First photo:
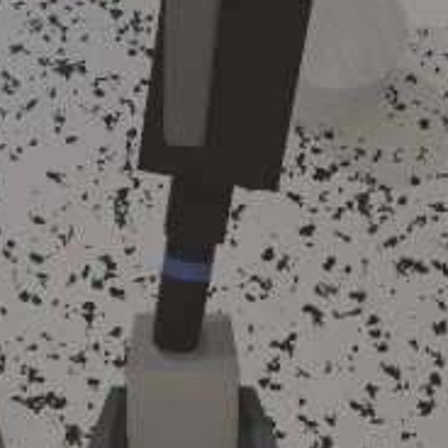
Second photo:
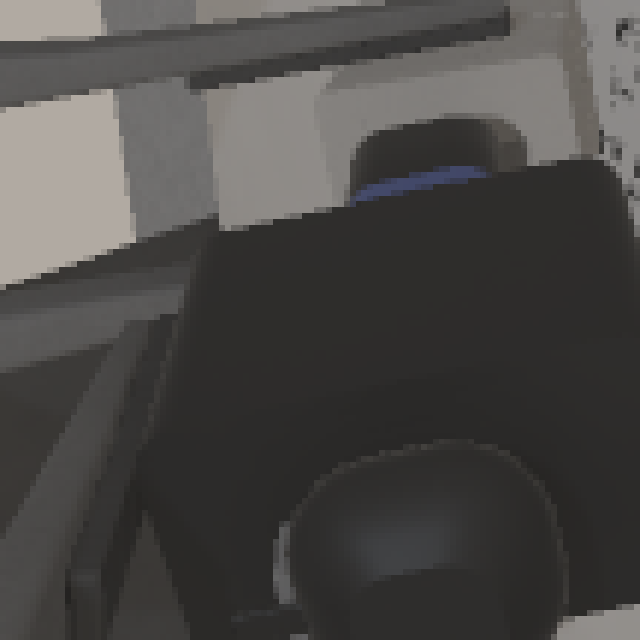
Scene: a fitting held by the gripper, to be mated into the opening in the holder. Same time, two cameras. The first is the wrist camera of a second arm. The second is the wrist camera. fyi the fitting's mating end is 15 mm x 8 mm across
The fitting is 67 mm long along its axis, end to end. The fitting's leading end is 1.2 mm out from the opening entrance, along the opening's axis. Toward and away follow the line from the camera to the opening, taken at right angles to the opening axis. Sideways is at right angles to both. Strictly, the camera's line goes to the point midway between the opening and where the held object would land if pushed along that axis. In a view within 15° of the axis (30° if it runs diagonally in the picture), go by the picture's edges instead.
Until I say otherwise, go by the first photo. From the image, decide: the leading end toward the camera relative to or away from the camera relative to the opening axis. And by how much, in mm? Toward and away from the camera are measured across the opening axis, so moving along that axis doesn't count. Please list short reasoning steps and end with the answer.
The first photo: leading end at (174,338), opening at (182,339)
The second photo: leading end at (425,157), opening at (452,163)
Let g be the gap along the axis, d the offset away from the first photo's camera, and s the offset to the right in the first photo
s ≈ -1.4 mm
In the first photo it looks 0.1 mm out along the axis: 0.91 g + 0.41 d = 0.1
In the second photo it looks -2.7 mm across the axis (right is positive): 0.86 d + 0.51 s = -2.7
Solving: g = 1.2 mm, d = -2.3 mm
So: toward, 2.3 mm
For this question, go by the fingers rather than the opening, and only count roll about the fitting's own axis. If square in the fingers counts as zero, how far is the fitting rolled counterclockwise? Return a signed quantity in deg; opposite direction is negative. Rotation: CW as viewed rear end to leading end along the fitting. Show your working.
Across its leading end, its midline runs from (152,335) to (196,341)
Square in the fingers, that would run from (153,334) to (196,343)
So it's rolled about 13° counterclockwise
So: 13
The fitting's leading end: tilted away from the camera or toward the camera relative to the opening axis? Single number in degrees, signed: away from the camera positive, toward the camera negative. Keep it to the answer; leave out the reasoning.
-6
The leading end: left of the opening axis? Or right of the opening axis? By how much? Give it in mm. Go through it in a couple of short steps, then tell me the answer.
Leading end at (174,338), opening at (182,339)
Gap along the axis ≈ 1.2 mm
Pushed straight in, it lands at (174,344)
Its miss has a component of 7.9 px left
Scale that way ≈ 5.69 px/mm
Offset = 7.9 / 5.69 = 1.4 mm
So: left, 1.4 mm
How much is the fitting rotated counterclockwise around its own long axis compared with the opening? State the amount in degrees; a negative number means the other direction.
1
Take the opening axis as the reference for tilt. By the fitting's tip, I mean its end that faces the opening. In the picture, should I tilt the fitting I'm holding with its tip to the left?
No
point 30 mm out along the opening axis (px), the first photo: (182,171)
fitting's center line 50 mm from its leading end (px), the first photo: (223,43)
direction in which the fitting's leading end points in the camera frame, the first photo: [-0.16, 0.97, 0.17]
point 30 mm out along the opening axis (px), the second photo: (411,271)
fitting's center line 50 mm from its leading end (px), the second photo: (427,459)
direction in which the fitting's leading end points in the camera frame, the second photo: [-0.02, -0.32, 0.95]
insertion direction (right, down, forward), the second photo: [0.11, -0.19, 0.98]
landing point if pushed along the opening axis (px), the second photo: (426,153)
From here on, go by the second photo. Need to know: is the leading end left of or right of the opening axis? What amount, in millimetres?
left, 2.7 mm
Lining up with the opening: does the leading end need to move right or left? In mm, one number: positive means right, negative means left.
2.7
